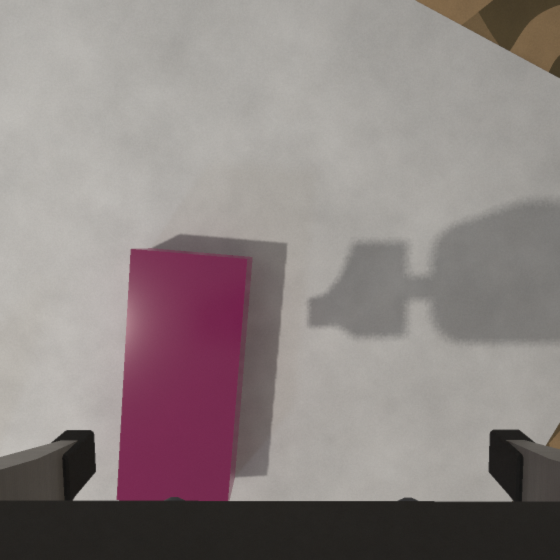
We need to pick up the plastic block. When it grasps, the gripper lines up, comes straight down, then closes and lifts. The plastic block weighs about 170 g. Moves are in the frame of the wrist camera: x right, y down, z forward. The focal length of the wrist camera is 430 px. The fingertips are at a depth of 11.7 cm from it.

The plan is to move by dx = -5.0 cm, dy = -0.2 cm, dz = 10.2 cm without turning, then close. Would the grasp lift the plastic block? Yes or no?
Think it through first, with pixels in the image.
Open fingertips: [83, 368] and [291, 367]
Their height above the table: 1.0 cm
Way in: clear.
The fingers overlap it by 1.9 cm from their tips.
Width at the pads: 5.4 cm
Once gripped, the pads press on it about 5° from head-on.
Weight: about 170 g
Center of mass: [187, 373], 0.2 cm horizontally from the middle of where it's gripped
The pads can hold that.
Answer: Yes

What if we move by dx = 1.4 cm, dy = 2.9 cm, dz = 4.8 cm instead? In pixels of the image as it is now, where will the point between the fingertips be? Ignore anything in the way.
[323, 477]

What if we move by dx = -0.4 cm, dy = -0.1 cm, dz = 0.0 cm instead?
[274, 449]

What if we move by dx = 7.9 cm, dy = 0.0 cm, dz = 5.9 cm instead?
[477, 393]

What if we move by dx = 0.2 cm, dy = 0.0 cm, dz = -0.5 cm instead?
[298, 459]
